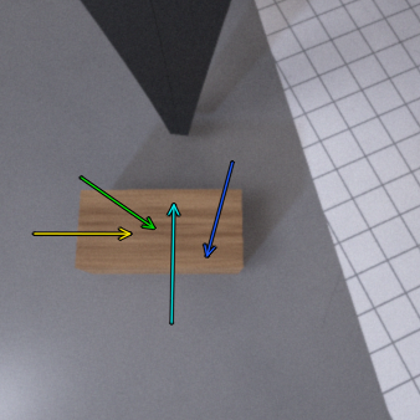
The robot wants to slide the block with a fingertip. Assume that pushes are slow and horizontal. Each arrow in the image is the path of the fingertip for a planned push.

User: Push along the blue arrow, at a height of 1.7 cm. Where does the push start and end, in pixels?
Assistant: From (232, 162) to (207, 255)

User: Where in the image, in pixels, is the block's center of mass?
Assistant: (163, 234)

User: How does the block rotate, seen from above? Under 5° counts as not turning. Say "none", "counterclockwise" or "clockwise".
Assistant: clockwise
